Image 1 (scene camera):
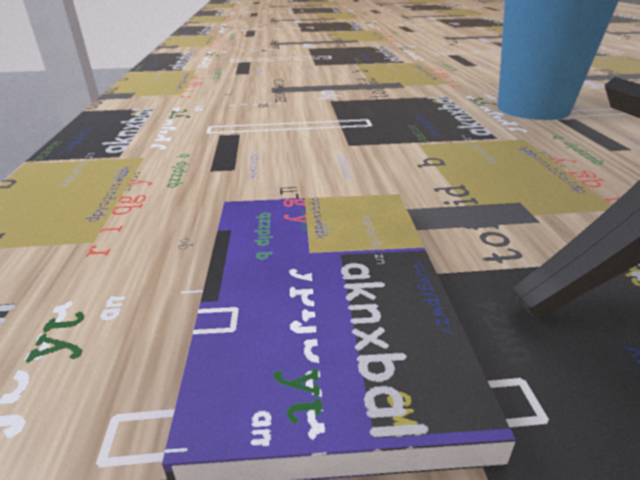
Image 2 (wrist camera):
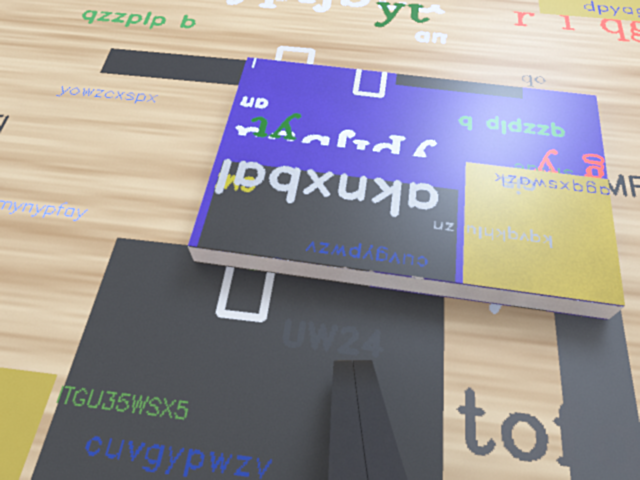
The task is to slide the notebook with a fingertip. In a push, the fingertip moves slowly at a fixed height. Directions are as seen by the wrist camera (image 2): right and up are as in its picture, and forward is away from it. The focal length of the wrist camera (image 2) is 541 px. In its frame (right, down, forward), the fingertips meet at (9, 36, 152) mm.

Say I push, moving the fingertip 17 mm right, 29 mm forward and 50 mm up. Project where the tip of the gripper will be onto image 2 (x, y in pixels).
(396, 200)

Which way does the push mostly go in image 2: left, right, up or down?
up

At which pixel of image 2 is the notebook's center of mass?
(407, 173)

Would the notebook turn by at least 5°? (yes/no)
no

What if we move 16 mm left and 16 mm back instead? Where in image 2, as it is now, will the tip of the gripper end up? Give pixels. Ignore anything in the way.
(293, 384)
